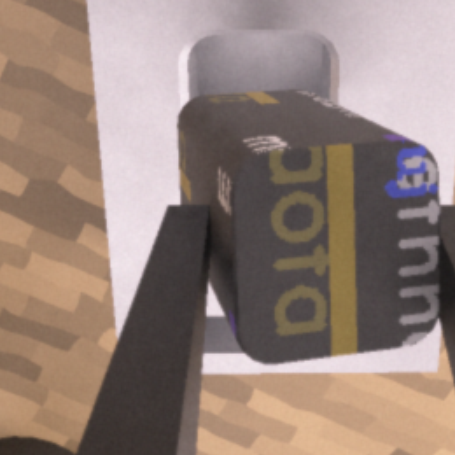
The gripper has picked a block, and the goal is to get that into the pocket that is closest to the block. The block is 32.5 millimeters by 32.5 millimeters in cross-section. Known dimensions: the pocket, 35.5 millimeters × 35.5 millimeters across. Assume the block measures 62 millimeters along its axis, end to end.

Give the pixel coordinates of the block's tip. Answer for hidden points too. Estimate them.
(253, 165)
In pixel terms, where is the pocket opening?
(259, 103)
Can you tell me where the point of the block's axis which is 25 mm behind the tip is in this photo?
(281, 193)
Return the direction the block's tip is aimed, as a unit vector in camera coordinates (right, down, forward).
[-0.22, -0.09, 0.97]
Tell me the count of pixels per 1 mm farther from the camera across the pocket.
3.6
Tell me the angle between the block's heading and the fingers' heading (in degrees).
21.4
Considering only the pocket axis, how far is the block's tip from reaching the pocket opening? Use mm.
31.1 mm
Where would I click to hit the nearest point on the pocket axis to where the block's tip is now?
(259, 165)
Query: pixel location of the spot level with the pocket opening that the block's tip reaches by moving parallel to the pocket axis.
(254, 103)
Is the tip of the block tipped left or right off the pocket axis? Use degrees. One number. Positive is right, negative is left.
-12.5
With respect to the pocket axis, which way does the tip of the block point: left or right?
left
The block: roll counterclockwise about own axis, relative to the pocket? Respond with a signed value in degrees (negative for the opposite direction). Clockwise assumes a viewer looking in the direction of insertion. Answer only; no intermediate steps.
-0.5
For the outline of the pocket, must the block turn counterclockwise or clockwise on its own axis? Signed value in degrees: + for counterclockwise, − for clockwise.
+0.5
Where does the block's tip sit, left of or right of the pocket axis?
left
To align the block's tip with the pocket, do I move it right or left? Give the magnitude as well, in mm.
1.3 mm right
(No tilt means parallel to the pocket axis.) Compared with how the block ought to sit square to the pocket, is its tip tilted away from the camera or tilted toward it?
Away from the camera
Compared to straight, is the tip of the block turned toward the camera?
No
